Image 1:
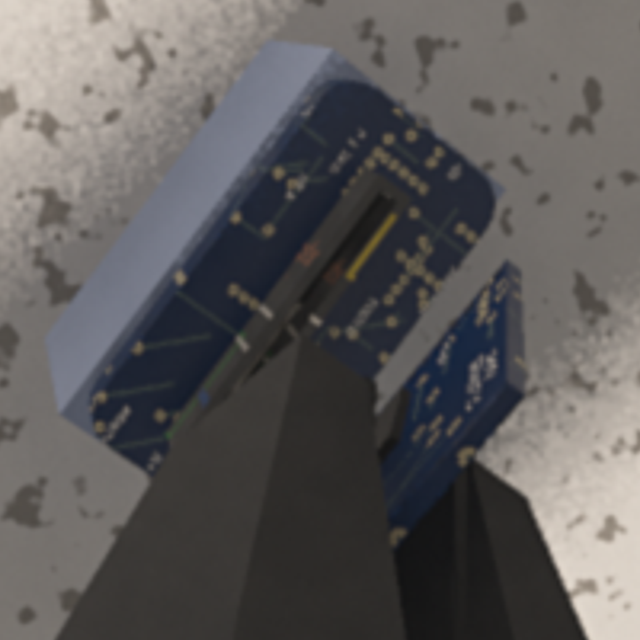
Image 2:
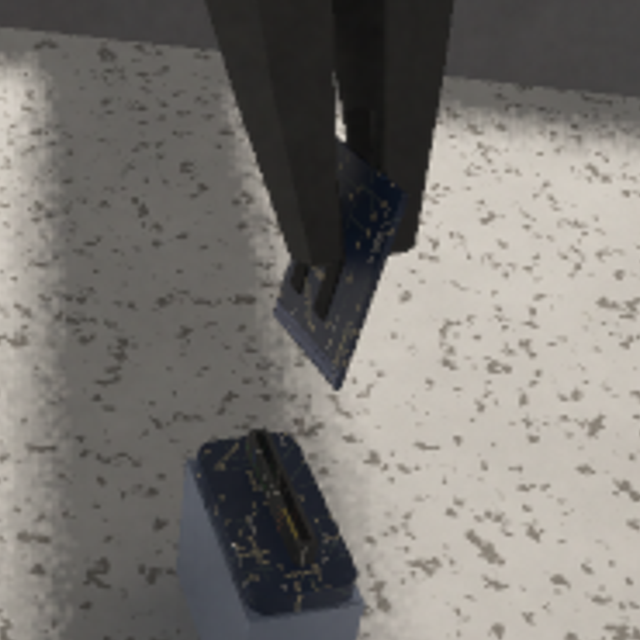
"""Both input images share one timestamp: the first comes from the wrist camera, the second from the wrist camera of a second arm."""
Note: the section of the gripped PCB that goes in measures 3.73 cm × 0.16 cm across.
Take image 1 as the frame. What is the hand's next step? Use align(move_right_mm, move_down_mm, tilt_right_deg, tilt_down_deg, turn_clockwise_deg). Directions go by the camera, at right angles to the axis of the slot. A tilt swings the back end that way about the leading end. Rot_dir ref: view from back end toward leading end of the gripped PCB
align(-0.1, 0.1, 19, 0, 0)
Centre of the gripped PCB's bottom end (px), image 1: (384, 418)
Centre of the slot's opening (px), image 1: (292, 324)
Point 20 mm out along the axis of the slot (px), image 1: (329, 363)
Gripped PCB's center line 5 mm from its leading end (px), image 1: (379, 434)
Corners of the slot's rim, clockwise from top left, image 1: (381, 188), (397, 202), (204, 460), (186, 448)
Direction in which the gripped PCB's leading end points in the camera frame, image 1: [0.08, -0.22, 0.97]
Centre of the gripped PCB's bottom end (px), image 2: (304, 350)
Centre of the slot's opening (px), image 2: (281, 484)
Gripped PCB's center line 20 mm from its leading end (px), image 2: (332, 266)
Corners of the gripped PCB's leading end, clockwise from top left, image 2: (272, 314), (278, 315), (340, 391), (333, 390)
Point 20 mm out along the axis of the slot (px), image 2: (292, 424)
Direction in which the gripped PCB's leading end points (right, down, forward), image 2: [-0.24, 0.82, 0.52]
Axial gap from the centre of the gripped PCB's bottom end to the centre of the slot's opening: 42.2 mm
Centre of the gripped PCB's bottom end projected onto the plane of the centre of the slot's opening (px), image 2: (281, 485)
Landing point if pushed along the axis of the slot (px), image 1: (293, 324)
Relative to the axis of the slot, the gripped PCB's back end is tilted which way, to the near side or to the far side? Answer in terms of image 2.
Far side
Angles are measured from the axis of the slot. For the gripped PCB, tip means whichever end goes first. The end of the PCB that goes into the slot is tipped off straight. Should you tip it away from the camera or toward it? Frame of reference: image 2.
away
